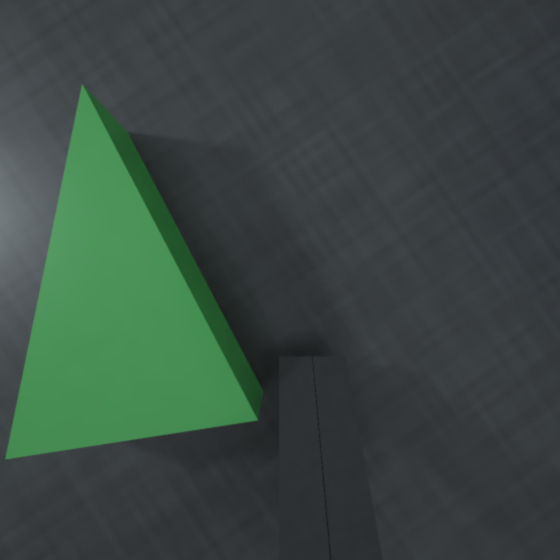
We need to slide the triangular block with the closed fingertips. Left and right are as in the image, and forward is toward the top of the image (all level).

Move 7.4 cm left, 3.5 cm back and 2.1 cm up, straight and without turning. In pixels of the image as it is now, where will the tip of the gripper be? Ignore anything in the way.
(44, 505)

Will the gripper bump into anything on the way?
Yes.
